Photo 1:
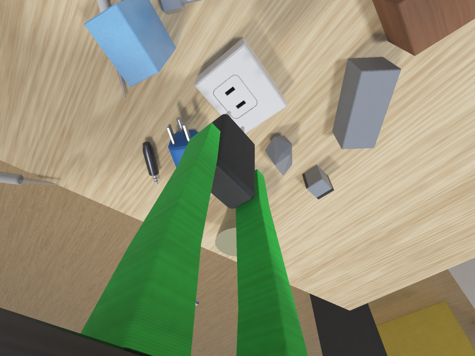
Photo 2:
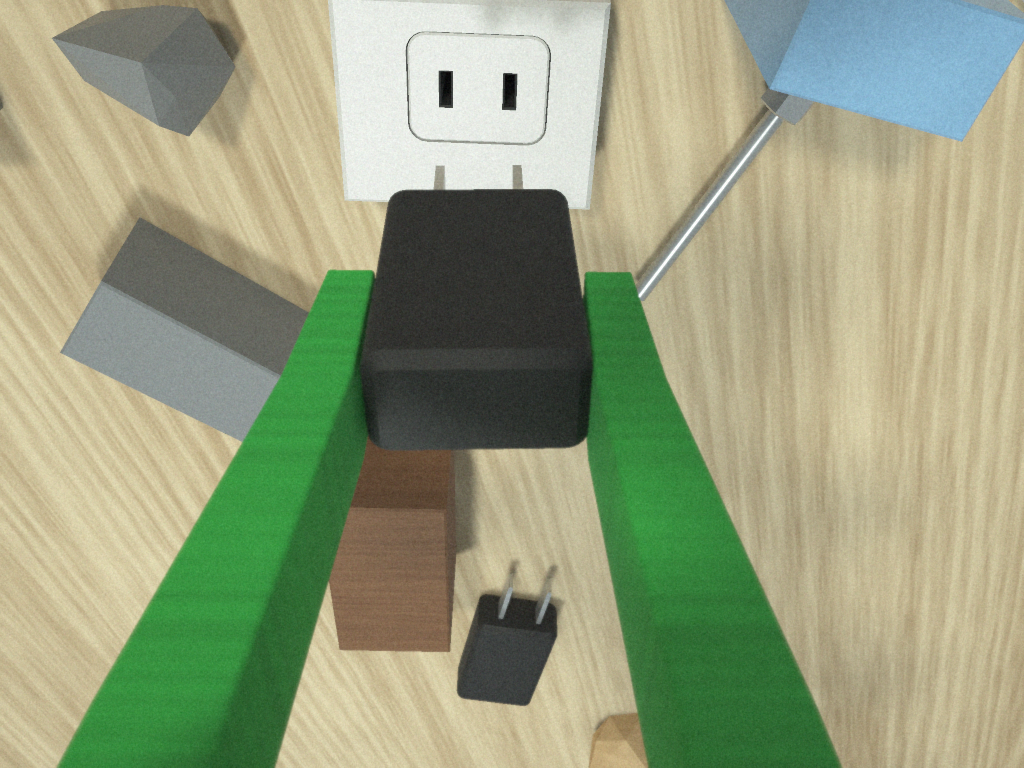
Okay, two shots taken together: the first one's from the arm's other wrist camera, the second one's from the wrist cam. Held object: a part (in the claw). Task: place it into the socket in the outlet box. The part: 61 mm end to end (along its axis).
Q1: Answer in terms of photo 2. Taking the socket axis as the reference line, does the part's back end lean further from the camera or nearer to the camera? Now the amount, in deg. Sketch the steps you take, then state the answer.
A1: If it were straight, the part would be seen about 28° from end-on
It's seen about 26° from end-on
Its back end leans 28 - 26 = 2° nearer to the camera, so its tip points further from the camera
Final answer: Nearer, 2°
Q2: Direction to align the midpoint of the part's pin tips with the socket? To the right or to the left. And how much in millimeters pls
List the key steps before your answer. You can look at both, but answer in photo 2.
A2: Tip at (478, 181), socket at (477, 90)
Gap along the axis ≈ 38.0 mm
Pushed straight in, it lands at (484, 90)
Its miss has a component of 7.0 px to the right
Scale that way ≈ 5.04 px/mm
Offset = 7.0 / 5.04 = 1.4 mm
Final answer: Left, 1.4 mm
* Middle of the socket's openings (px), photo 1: (235, 98)
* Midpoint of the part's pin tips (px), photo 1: (233, 121)
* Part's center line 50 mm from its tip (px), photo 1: (226, 173)
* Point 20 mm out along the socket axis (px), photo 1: (235, 110)
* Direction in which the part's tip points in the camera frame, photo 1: [0.05, -0.64, 0.77]
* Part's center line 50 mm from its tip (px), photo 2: (478, 357)
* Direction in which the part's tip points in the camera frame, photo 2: [-0.03, -0.61, 0.79]
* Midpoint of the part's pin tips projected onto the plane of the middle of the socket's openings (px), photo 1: (234, 96)
